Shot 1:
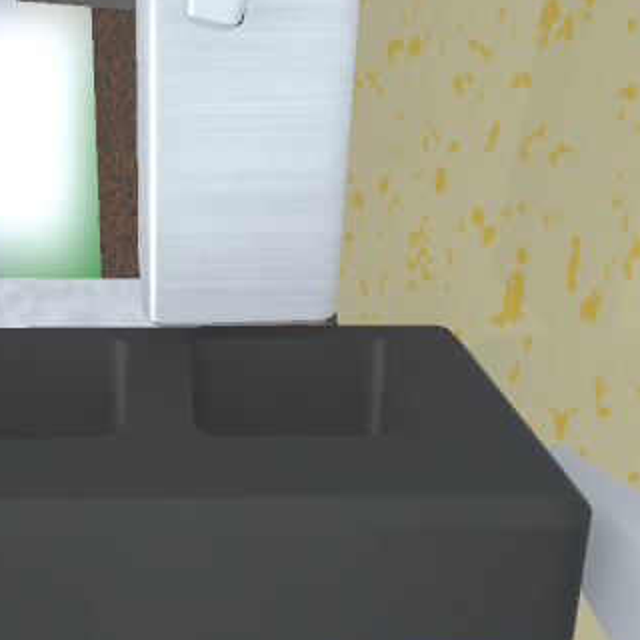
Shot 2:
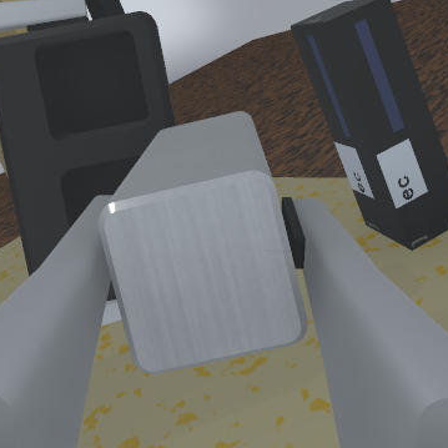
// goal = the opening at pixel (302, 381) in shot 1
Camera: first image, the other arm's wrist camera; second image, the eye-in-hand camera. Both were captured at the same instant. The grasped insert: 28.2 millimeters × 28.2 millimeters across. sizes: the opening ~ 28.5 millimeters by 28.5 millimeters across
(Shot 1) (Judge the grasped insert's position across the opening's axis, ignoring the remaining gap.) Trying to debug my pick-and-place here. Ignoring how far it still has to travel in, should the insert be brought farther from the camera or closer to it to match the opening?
Closer
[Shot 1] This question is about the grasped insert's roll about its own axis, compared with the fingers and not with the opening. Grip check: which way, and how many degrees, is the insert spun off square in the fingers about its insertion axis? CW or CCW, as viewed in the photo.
CCW 15°
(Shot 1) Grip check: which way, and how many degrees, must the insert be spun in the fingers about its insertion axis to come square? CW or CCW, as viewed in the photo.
CW 15°
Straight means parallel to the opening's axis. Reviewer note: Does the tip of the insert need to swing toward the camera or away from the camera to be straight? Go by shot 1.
The tip needs to swing 5° toward the camera.
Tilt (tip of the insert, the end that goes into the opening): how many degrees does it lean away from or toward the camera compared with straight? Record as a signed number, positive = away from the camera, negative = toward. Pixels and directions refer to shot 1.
5°
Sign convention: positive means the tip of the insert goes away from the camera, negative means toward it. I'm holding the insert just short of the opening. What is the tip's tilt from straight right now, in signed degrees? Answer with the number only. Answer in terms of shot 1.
5
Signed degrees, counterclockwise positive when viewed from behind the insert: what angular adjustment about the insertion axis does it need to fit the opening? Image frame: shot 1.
-3
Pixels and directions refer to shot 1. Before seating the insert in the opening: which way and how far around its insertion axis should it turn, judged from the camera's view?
clockwise 3°
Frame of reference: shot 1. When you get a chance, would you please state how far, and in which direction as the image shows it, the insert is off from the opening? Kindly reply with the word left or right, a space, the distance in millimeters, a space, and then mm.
left 10.4 mm
